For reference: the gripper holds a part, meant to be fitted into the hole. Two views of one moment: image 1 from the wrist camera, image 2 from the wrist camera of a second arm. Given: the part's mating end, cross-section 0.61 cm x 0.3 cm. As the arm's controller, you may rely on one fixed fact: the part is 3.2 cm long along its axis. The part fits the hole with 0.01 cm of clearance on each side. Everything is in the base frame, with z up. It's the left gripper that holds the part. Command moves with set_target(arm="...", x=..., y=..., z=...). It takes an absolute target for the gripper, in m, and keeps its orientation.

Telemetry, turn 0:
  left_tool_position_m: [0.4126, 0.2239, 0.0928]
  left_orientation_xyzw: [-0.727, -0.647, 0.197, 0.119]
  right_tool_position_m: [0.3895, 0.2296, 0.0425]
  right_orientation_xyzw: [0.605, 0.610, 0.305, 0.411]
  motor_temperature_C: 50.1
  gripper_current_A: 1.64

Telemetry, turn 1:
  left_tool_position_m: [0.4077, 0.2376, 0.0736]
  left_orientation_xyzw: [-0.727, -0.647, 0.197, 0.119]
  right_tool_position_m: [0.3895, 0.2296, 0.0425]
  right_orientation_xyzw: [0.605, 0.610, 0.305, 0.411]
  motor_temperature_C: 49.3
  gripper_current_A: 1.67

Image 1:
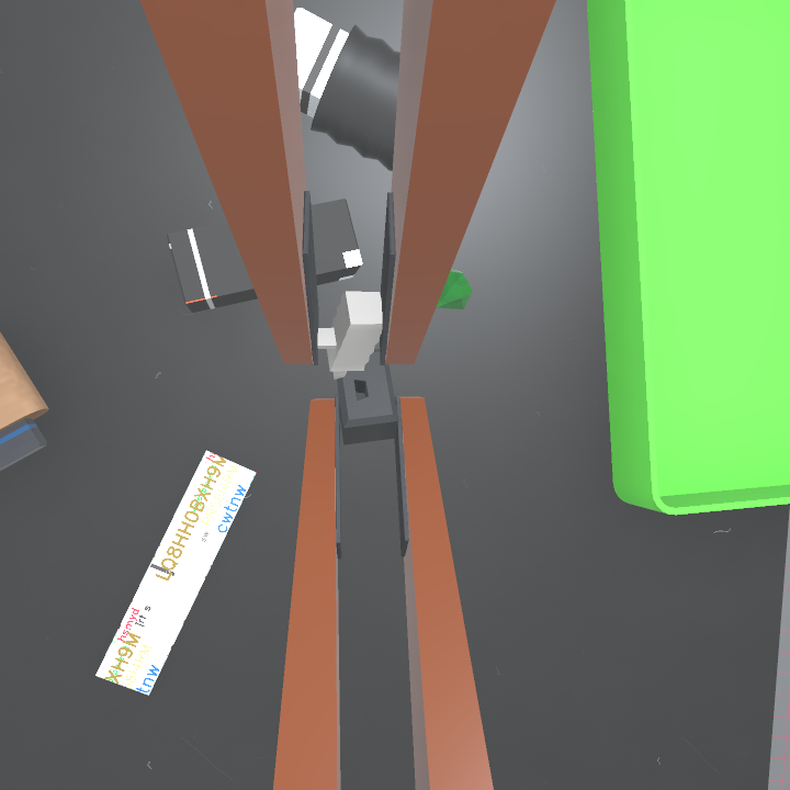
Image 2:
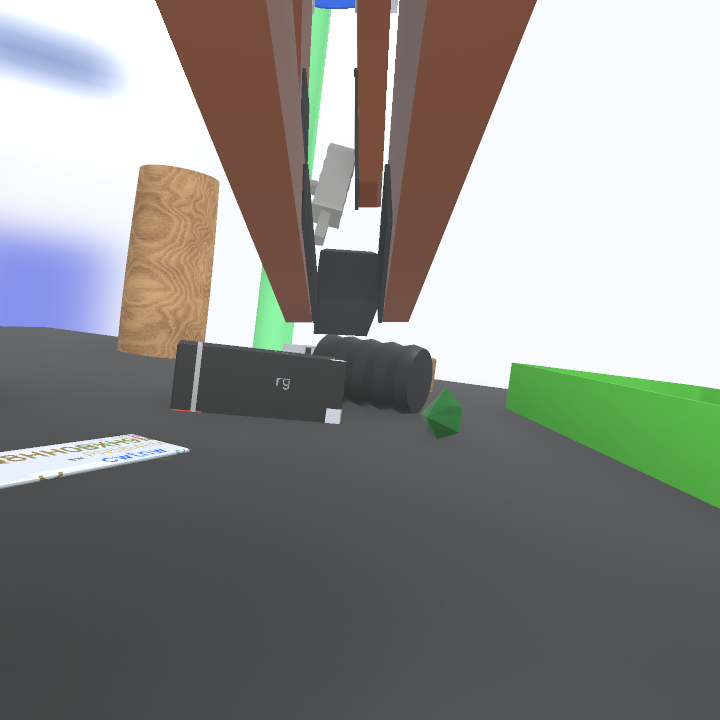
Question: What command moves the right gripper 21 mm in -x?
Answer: set_target(arm="right", x=0.3685, y=0.2296, z=0.0425)
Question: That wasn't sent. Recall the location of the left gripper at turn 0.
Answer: [0.4126, 0.2239, 0.0928]
